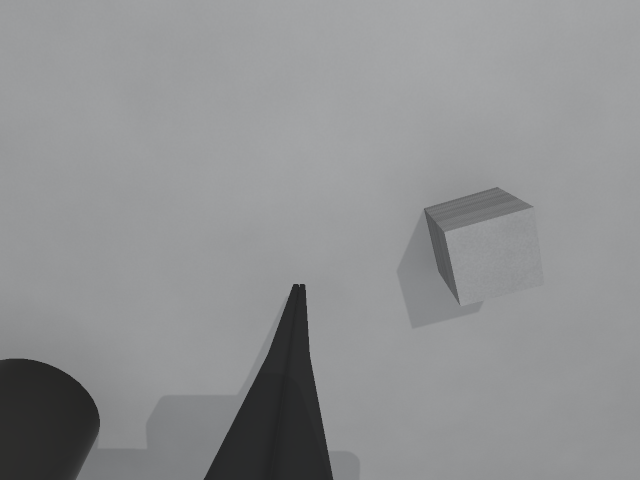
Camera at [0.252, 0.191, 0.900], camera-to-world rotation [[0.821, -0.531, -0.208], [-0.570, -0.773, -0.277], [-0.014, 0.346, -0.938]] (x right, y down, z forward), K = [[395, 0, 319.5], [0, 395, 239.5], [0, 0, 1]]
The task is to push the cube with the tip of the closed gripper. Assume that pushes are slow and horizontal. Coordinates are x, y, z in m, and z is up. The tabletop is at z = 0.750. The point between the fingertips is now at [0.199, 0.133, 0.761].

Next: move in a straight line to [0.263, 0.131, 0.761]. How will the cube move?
It slides, and turns clockwise by about 20° (seen from above).

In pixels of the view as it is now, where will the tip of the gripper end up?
[443, 219]

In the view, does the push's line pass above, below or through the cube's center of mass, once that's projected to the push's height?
Above it

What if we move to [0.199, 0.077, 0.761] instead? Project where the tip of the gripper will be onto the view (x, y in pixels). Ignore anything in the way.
[373, 394]
